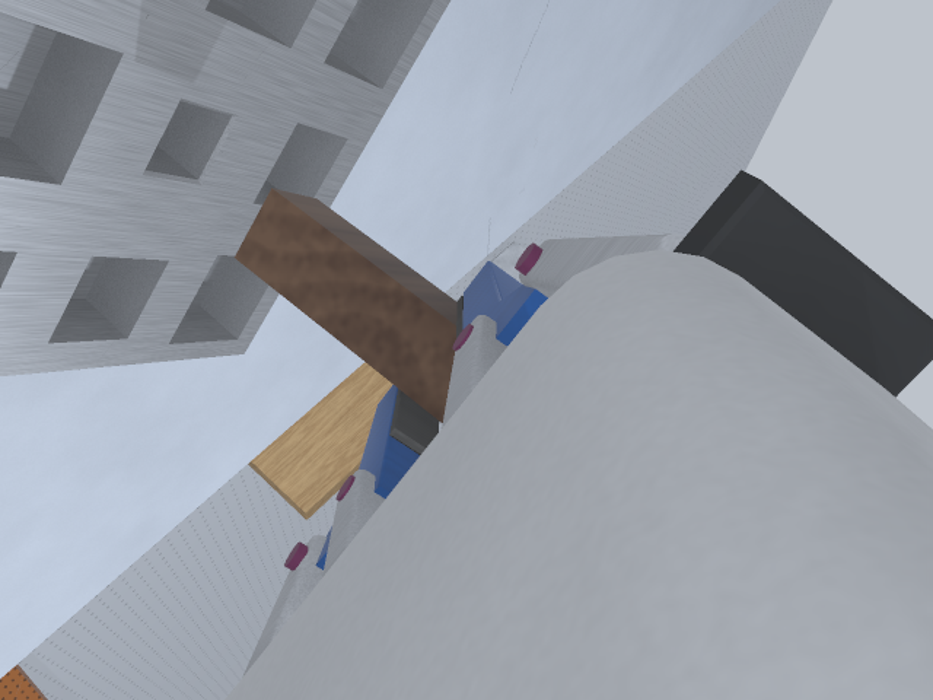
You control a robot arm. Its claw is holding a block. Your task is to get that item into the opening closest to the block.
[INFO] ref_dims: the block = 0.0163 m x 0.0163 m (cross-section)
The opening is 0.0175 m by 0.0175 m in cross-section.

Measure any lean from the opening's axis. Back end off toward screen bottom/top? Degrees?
Toward screen top, 2°

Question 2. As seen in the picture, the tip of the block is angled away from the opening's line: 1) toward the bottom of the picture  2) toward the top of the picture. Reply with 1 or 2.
1

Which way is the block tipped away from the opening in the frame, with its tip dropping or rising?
dropping

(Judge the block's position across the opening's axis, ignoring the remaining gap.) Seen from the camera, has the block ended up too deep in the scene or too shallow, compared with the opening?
Too shallow

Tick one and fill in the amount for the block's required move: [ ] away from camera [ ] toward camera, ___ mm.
Away from camera, 6.8 mm

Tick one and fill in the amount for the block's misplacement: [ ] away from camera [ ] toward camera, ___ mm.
Toward camera, 6.8 mm
